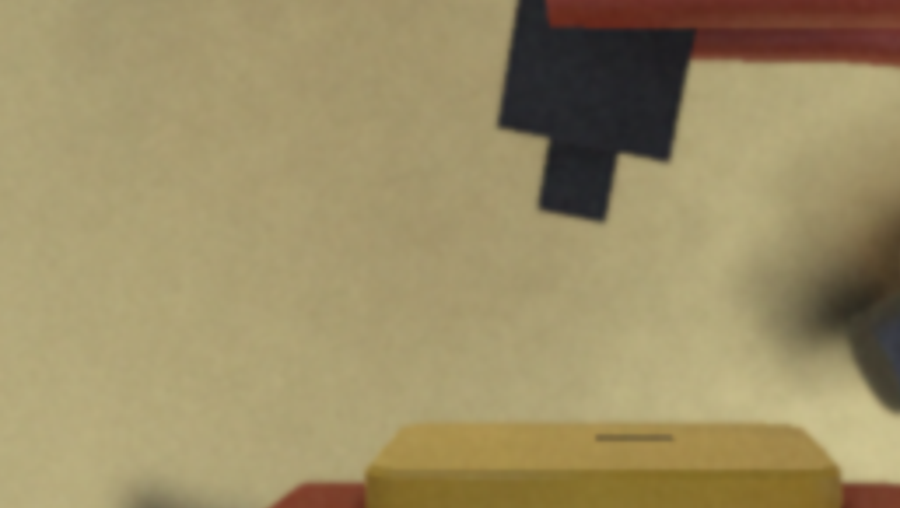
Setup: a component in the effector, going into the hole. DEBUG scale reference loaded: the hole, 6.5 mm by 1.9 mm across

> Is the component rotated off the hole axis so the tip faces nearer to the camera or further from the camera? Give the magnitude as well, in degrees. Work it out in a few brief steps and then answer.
If it were straight, the component would be seen about 89° from end-on
It's seen about 86° from end-on
Its tail end leans 89 - 86 = 3° nearer to the camera, so its tip points further from the camera
=> Further, 3°
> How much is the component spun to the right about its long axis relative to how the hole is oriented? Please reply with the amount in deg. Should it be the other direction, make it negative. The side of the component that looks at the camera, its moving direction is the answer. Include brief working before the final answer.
Across its tip, its midline runs from (536, 209) to (605, 224)
Matched to the hole, that would run from (536, 209) to (605, 224)
So it's rolled about 0°
=> 0
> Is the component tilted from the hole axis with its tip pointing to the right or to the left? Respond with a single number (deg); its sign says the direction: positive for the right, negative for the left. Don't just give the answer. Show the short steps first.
Tip at (571, 217)
10 mm back along its center line: (594, 87)
If it were straight, that would be at (570, 85)
The difference has a component of 24.2 px to the right
At about 12.79 px/mm, that's 24.2 / 12.79 = 1.9 mm
Its tail end leans asin(1.9 / 10) = 11° that way, so its tip points to the left
=> -11
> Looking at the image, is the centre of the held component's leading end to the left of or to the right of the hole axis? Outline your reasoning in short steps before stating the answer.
Tip at (571, 217), hole at (634, 437)
Gap along the axis ≈ 19.0 mm
Pushed straight in, it lands at (572, 449)
Its miss has a component of 62.3 px to the left
Scale that way ≈ 11.56 px/mm
Offset = 62.3 / 11.56 = 5.4 mm
=> Left
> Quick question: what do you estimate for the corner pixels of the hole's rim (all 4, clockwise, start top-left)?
(598, 435), (670, 436), (671, 439), (598, 439)
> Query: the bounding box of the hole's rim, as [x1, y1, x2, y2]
[598, 435, 671, 439]
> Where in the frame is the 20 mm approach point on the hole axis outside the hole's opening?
(636, 203)
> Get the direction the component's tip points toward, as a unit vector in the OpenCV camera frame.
[-0.19, 0.93, 0.31]
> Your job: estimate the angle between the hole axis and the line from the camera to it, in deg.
80°
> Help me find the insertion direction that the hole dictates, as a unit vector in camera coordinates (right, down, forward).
[0.00, 0.96, 0.26]
